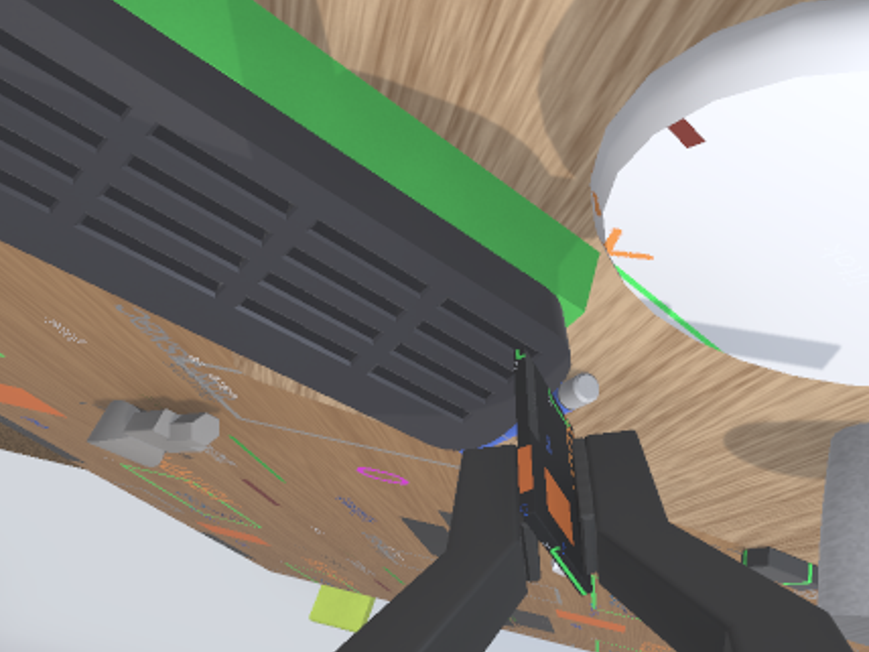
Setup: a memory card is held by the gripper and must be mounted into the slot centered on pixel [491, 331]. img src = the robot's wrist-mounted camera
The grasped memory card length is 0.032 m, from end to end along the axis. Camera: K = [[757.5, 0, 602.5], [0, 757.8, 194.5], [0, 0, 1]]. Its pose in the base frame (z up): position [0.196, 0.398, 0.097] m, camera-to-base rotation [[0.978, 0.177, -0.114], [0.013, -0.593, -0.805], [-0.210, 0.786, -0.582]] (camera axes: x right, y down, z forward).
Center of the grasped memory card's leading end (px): (544, 390)
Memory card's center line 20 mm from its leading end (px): (553, 486)
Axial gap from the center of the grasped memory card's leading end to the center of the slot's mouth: 20.6 mm
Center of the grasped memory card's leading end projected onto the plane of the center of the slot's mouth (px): (534, 315)

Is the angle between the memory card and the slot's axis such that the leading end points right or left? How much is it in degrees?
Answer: 2 degrees right

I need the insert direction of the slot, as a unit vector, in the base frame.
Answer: [-0.35, -0.36, -0.86]

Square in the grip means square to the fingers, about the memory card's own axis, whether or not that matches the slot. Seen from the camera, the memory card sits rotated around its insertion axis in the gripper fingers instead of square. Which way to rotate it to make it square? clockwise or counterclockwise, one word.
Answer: clockwise

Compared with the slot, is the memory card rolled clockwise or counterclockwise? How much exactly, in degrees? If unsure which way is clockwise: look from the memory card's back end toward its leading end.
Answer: 25 degrees clockwise

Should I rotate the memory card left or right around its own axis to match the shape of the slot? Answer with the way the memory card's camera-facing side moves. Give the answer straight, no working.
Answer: Left

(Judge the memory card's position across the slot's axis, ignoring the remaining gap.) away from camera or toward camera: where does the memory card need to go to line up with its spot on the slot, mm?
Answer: away from camera, 2.9 mm

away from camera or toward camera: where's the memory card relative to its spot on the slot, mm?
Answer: toward camera, 2.9 mm

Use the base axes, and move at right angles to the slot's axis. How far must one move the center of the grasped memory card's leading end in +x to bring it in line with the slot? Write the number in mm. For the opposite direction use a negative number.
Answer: -8.2

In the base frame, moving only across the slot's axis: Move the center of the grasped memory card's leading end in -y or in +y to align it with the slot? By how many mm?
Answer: 2.3 mm -y

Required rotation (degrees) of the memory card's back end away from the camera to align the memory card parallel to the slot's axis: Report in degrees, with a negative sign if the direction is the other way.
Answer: -1

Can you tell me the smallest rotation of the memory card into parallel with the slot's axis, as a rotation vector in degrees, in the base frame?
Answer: [-1, 2, 0]
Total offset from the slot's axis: 9.5 mm
